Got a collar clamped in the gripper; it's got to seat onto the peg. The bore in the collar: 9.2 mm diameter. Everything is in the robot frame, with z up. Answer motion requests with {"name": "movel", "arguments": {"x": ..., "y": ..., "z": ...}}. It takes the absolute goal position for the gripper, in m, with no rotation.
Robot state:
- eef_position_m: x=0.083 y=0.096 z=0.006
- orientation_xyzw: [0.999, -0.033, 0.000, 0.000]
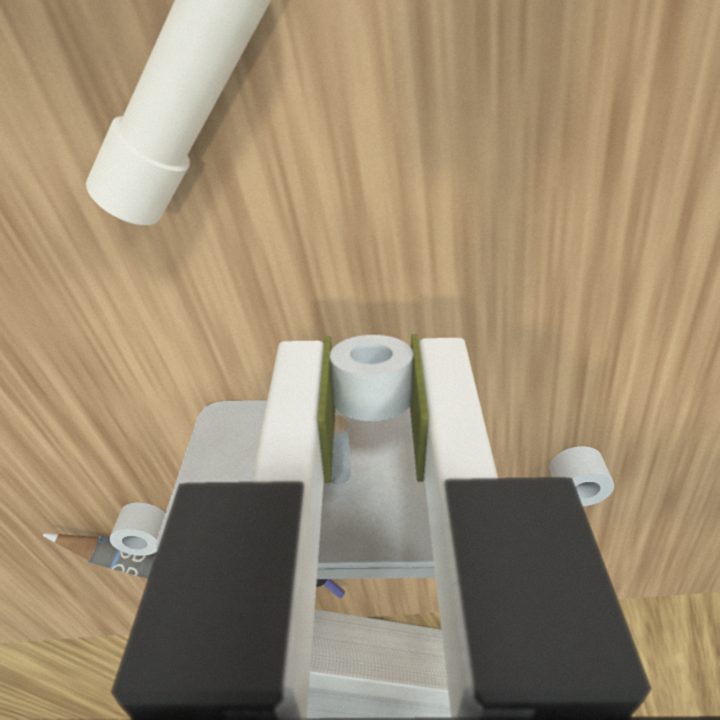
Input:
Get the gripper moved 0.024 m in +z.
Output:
{"name": "movel", "arguments": {"x": 0.083, "y": 0.096, "z": 0.030}}
